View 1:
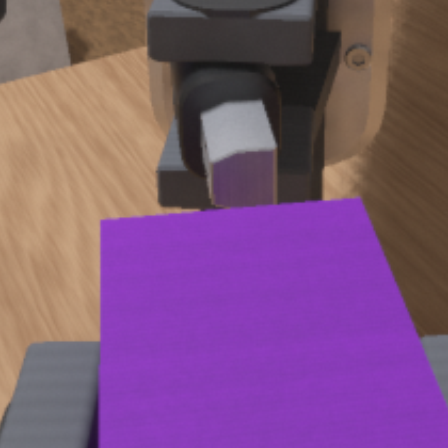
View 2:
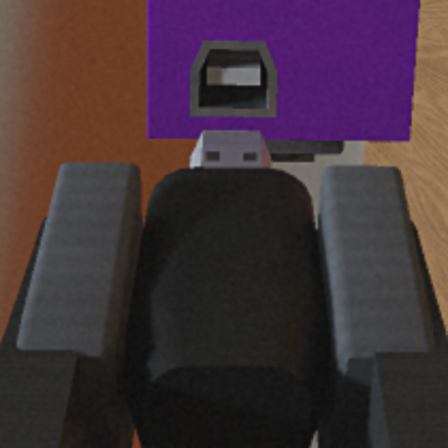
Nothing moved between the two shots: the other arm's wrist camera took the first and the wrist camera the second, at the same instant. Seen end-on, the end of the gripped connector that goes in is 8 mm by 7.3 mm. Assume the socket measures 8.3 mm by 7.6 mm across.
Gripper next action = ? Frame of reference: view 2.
It's lined up and straight, so slide it straight in.
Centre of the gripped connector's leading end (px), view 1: (244, 181)
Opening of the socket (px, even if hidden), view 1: (271, 298)
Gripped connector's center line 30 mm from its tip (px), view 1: (216, 67)
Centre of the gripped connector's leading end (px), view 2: (231, 162)
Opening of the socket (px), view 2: (233, 79)
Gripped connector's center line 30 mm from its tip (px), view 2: (227, 366)
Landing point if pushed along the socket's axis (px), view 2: (233, 79)
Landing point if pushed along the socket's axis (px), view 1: (271, 297)
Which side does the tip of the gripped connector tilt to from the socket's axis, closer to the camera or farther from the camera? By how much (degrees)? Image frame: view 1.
0 degrees
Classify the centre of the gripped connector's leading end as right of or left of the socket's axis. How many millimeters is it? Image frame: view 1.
Right, 0.1 mm
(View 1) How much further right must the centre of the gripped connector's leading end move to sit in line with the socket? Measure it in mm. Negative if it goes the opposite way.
-0.1
